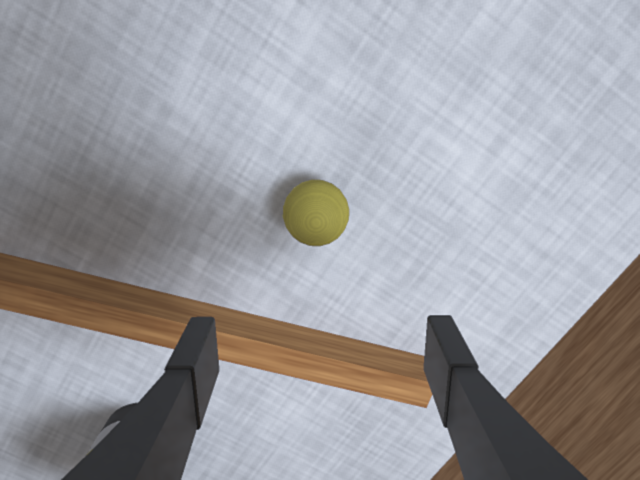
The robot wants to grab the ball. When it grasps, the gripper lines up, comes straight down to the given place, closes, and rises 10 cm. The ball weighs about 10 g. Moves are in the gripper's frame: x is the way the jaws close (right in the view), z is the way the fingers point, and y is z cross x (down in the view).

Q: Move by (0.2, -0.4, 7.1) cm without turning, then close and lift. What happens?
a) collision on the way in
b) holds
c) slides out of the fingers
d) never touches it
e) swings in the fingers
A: d

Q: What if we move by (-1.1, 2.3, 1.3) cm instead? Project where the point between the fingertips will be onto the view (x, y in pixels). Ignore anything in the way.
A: (291, 379)

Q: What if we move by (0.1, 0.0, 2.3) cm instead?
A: (323, 310)
